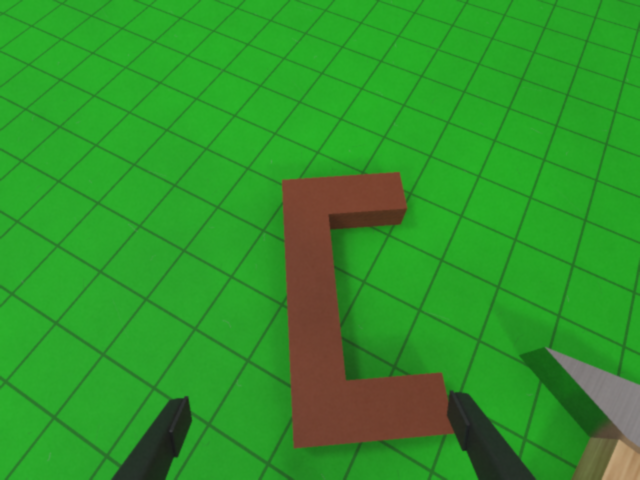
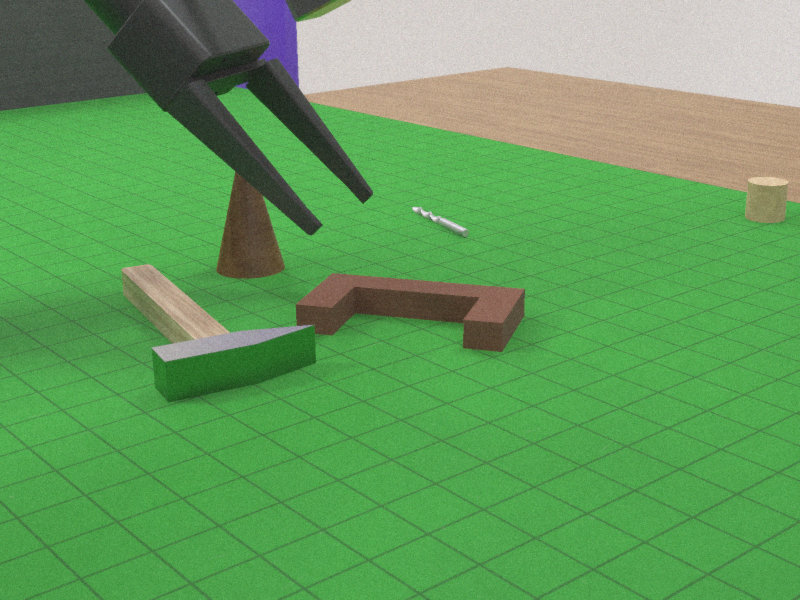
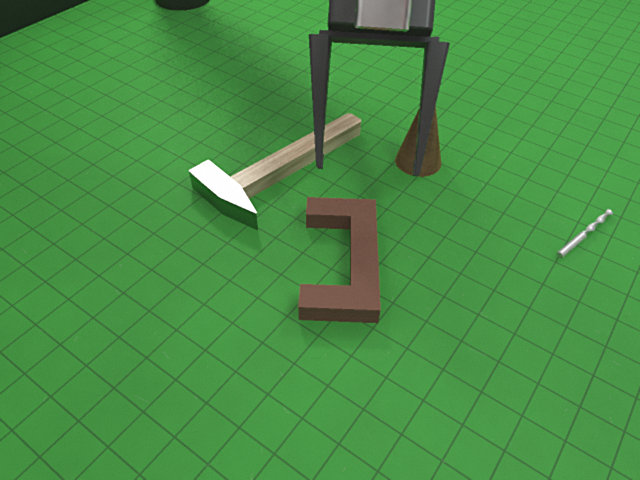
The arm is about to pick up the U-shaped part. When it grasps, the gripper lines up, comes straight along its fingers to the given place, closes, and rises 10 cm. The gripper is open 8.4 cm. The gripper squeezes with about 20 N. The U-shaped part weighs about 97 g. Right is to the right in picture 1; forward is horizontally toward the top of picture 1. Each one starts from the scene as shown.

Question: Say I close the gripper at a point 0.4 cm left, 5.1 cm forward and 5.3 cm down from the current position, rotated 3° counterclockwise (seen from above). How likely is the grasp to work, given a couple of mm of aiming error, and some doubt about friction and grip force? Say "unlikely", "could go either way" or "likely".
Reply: likely

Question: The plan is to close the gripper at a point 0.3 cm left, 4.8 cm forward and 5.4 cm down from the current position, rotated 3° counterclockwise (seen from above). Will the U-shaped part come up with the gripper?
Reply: Yes

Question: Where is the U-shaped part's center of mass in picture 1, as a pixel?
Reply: (337, 294)

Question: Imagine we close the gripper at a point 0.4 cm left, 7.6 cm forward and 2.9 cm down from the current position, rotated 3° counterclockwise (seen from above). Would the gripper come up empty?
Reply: Yes

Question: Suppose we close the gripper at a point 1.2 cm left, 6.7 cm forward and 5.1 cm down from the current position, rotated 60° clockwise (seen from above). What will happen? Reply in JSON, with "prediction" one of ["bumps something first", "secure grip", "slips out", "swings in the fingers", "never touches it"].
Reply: {"prediction": "bumps something first"}

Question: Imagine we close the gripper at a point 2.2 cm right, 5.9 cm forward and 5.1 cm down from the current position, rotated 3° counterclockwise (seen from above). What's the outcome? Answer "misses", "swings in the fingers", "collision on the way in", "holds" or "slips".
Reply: holds
